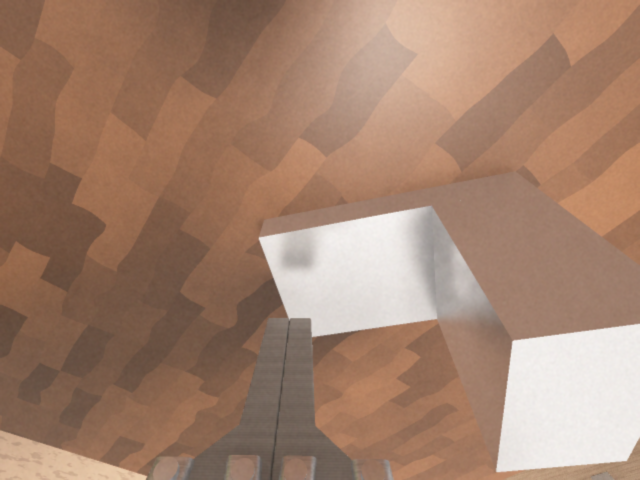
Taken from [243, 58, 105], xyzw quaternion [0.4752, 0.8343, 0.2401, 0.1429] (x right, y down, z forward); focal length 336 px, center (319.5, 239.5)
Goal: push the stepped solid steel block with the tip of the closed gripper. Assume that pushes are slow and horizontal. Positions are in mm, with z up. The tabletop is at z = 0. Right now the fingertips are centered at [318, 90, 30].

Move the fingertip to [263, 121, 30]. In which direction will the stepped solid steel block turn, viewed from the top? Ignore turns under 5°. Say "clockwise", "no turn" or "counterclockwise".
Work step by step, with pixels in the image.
The push goes from [290, 328] to [489, 247].
In the image, it goes mostly right.
The center of mass is at [459, 292]. Projected to the push's height, it's at [464, 303].
The push's line passes above the center of mass.
Pushing right, above the center of mass, turns it clockwise.
Answer: clockwise

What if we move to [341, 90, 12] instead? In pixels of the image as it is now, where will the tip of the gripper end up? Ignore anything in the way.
[266, 328]

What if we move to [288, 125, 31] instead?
[438, 311]

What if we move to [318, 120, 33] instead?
[369, 367]
